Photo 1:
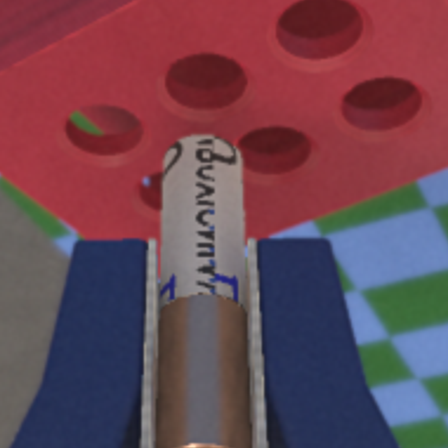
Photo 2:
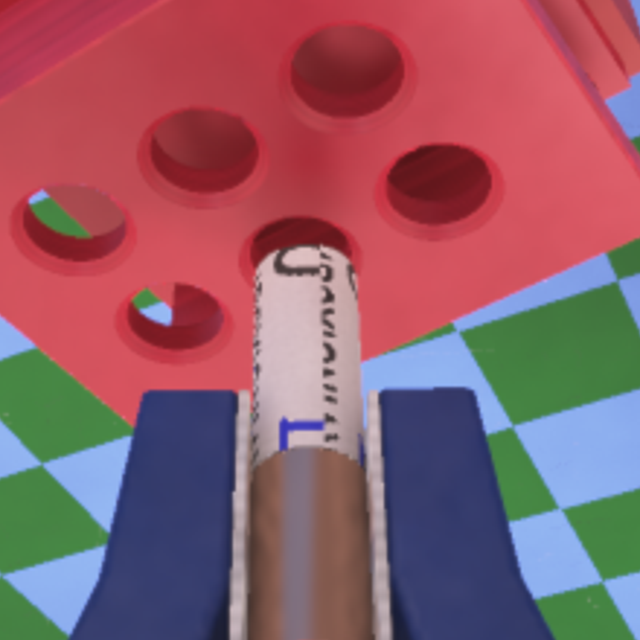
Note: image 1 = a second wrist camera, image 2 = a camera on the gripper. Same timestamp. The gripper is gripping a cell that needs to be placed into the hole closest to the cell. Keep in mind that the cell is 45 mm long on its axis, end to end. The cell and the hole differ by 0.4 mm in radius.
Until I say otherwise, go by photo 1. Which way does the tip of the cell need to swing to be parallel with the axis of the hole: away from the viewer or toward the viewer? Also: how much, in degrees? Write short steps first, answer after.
If it were straight, the cell would be seen about 51° from end-on
It's seen about 48° from end-on
Its back end leans 51 - 48 = 3° toward the viewer, so its tip points away from the viewer
=> Toward, 3°

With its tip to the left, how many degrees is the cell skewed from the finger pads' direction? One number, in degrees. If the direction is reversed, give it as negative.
0

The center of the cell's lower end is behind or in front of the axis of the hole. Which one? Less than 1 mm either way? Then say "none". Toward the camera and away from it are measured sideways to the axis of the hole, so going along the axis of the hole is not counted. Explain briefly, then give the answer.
Photo 1: tip at [202, 159], hole at [206, 89]
Photo 2: tip at [305, 277], hole at [300, 261]
Let g be the gap along the axis, d the offset away from photo 1's camera, and s the offset to the right in photo 1
s ≈ -0.6 mm
In photo 1 it looks 9.5 mm out along the axis: 0.73 g + 0.69 d = 9.5
In photo 2 it looks 1.6 mm out along the axis: 0.69 g - 0.72 d + 0.01 s = 1.6
Solving: g = 7.9 mm, d = 5.4 mm
=> Behind
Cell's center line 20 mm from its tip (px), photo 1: [202, 282]
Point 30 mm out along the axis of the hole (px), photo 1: [208, 276]
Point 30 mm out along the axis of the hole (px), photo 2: [301, 482]
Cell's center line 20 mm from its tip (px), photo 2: [308, 434]
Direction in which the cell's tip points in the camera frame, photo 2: [0.00, -0.71, 0.71]
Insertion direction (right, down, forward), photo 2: [0.00, -0.67, 0.74]
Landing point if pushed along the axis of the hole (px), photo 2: [305, 225]
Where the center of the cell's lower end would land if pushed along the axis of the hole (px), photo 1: [202, 115]

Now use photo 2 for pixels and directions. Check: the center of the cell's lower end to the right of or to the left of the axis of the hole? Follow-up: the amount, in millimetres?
Right, 0.5 mm
